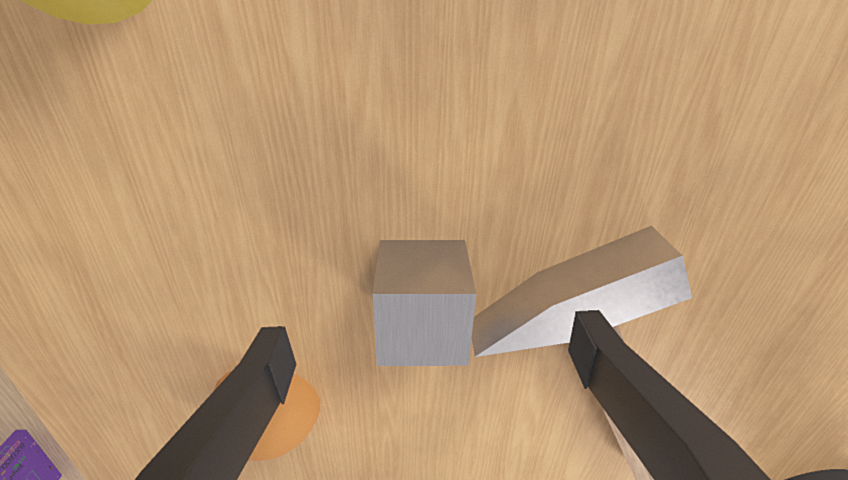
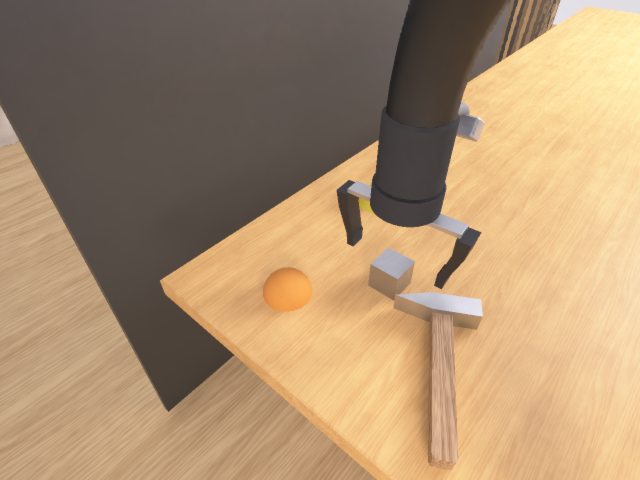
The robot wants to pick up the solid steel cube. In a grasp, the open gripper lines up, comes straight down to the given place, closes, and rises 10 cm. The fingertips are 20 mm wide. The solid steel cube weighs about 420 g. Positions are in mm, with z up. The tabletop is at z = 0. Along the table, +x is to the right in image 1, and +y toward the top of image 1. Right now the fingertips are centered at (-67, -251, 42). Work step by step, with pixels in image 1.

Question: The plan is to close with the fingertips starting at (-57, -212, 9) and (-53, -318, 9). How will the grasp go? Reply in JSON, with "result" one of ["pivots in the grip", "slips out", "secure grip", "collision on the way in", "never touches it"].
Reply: Open fingertips: (453, 208) and (454, 384)
Their height above the table: 9 mm
Way in: clear.
The fingers overlap it by 29 mm from their tips.
Width at the pads: 39 mm
Once gripped, the pads press on it head-on.
Weight: about 420 g
Center of mass: (422, 300), 15 mm horizontally from the middle of where it's gripped
The pads can hold that.
Answer: {"result": "secure grip"}
